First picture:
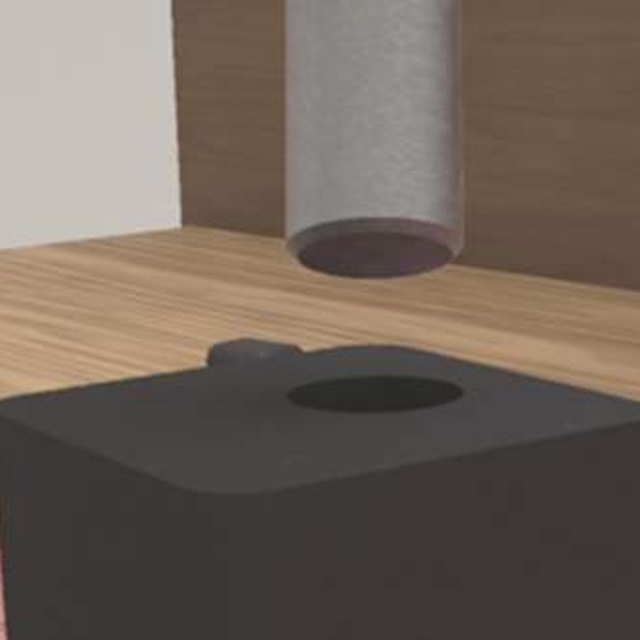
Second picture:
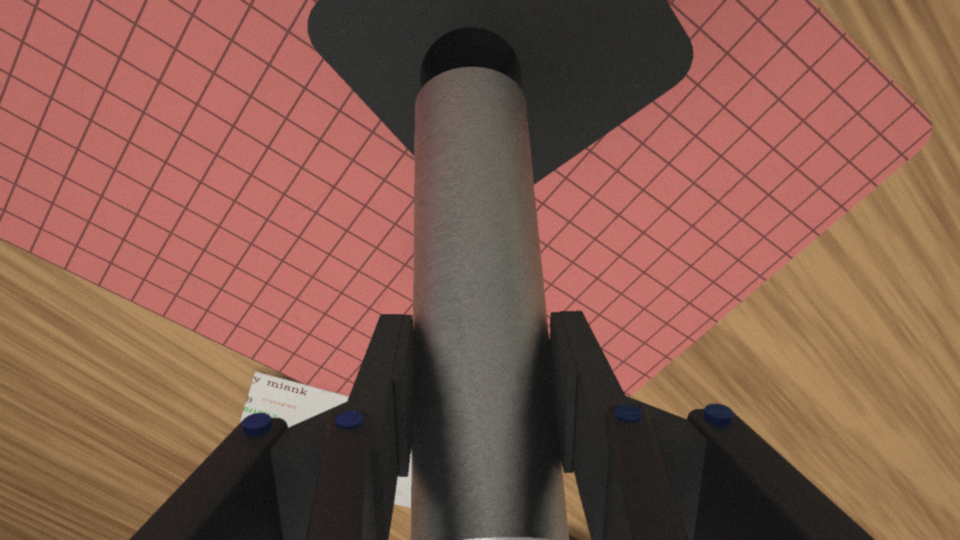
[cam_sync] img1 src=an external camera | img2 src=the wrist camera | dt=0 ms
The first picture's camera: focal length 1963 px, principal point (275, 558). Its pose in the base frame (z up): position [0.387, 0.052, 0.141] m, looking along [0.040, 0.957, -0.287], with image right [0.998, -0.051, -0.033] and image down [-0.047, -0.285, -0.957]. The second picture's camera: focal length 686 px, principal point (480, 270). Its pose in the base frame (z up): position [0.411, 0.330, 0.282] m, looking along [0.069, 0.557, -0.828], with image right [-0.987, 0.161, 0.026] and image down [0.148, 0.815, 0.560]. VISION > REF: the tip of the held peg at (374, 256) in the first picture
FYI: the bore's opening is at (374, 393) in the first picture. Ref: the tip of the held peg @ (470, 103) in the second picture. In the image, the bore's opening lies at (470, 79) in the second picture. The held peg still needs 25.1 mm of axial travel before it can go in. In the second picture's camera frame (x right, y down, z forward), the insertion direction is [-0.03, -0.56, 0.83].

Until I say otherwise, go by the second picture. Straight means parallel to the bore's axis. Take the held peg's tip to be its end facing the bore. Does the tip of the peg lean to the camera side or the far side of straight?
It leans to the camera side, by 26°.

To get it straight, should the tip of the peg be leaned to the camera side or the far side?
Lean it 26° to the far side.

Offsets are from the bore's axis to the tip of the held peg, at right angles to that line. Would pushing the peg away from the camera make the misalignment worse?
No

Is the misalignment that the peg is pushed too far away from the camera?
No
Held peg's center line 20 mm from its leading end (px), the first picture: (374, 149)
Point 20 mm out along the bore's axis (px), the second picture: (471, 101)
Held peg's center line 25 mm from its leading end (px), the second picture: (473, 172)
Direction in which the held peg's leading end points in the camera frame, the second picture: [-0.04, -0.86, 0.50]
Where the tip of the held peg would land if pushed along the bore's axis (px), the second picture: (469, 75)
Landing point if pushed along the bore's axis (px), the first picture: (377, 394)
